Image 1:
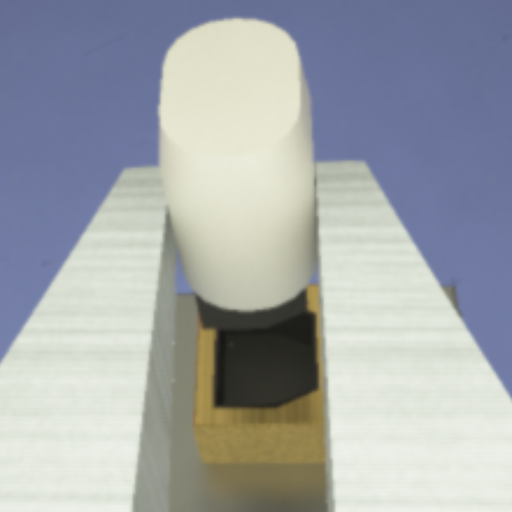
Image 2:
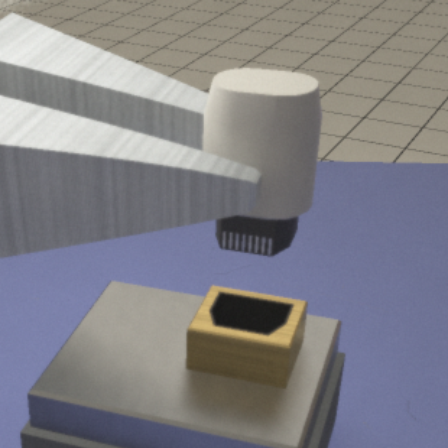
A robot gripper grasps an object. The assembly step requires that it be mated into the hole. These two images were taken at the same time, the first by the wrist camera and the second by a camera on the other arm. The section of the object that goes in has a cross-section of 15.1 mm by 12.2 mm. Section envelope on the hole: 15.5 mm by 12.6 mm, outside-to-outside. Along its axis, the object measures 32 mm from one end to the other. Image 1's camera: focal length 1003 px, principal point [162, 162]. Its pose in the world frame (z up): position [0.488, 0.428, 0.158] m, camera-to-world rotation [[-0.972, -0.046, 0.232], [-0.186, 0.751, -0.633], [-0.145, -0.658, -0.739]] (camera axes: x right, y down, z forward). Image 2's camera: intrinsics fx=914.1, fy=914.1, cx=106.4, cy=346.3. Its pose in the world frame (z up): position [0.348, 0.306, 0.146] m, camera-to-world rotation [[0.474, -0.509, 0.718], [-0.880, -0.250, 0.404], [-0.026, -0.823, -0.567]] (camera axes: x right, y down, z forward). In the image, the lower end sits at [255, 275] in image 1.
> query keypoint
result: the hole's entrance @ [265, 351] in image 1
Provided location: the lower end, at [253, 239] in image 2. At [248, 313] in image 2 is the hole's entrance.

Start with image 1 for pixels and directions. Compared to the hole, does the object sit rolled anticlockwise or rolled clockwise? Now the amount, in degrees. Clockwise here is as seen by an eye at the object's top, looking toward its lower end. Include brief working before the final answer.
Across its lower end, its midline runs from [204, 277] to [306, 274]
Matched to the hole, that would run from [204, 277] to [306, 274]
So it's rolled about 0°
Answer: 0 degrees

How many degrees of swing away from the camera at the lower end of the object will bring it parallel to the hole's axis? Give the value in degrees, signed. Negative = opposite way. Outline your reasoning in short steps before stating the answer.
If it were straight, the object would be seen about 35° from end-on
It's seen about 35° from end-on
Its top leans 35 - 35 = 0°
Answer: 0
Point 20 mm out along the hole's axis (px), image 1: [253, 263]
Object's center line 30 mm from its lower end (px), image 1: [231, 98]
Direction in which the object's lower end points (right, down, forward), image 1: [0.14, 0.66, 0.74]
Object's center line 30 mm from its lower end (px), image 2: [264, 92]
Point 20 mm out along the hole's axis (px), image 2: [254, 229]
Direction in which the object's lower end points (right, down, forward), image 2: [0.03, 0.82, 0.57]
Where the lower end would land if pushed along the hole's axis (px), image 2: [248, 313]
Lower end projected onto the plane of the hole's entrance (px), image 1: [265, 352]
